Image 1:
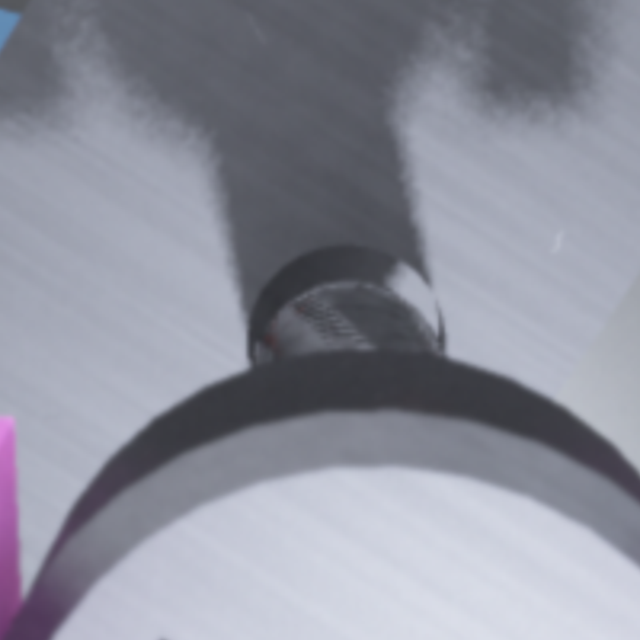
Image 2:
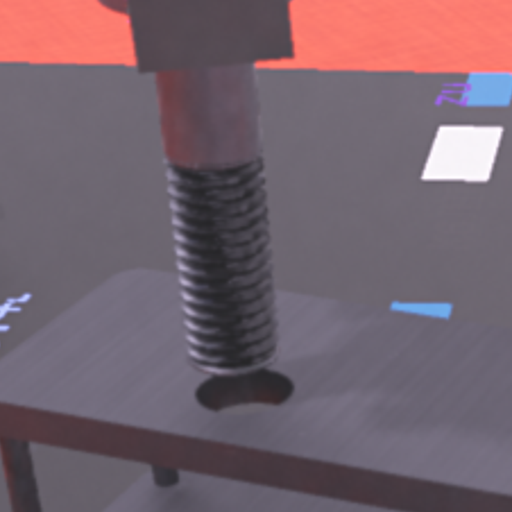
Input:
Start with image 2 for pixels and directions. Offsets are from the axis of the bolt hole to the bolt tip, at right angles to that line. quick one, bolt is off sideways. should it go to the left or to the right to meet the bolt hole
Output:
to the right

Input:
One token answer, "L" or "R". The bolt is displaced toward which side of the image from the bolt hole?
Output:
L
